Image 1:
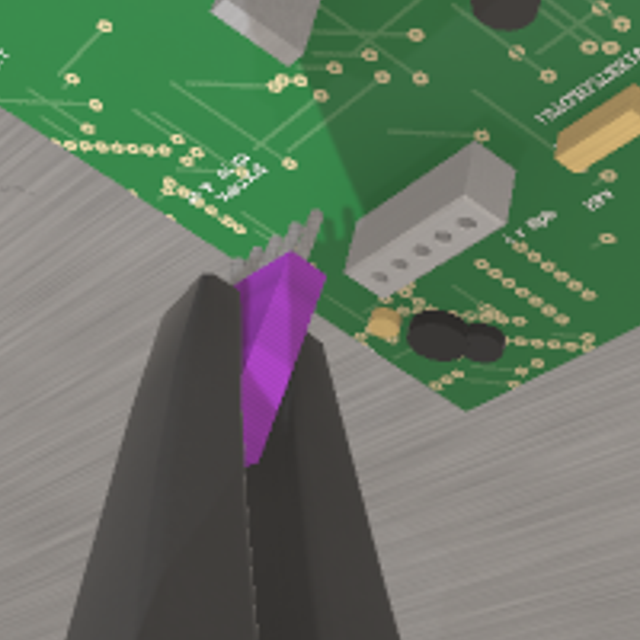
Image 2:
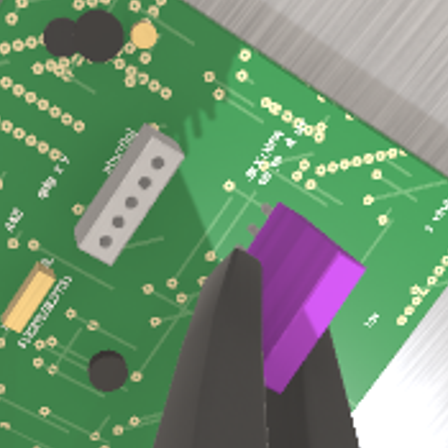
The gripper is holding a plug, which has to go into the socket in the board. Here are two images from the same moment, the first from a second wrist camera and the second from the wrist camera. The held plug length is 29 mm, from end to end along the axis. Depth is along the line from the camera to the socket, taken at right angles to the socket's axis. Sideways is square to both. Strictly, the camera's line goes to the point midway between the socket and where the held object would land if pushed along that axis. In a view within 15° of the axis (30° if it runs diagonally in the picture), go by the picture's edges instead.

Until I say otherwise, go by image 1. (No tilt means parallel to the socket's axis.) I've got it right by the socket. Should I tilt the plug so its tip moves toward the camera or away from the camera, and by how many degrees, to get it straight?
Tip away from the camera, 3.0°

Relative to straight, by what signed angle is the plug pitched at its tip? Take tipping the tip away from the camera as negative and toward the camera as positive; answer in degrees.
+3.0°

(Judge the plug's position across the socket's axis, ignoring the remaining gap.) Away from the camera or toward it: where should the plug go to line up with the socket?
Away from it

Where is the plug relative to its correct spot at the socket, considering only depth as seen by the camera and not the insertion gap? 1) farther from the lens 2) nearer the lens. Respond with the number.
2

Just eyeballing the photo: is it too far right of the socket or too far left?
It's too far left.

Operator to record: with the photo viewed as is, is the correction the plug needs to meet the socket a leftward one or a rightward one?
Rightward
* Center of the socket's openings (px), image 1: (421, 252)
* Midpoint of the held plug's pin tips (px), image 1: (277, 238)
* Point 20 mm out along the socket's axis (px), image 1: (388, 403)
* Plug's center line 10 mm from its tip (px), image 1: (247, 314)
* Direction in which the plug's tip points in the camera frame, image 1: [0.36, -0.75, 0.56]
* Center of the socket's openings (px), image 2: (131, 203)
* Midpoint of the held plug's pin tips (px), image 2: (238, 248)
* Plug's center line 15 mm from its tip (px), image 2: (271, 284)
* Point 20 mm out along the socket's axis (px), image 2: (151, 253)
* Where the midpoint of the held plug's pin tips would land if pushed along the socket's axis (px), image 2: (228, 232)
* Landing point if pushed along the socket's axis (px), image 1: (291, 192)

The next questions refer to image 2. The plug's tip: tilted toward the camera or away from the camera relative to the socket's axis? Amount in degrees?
0.5 deg away
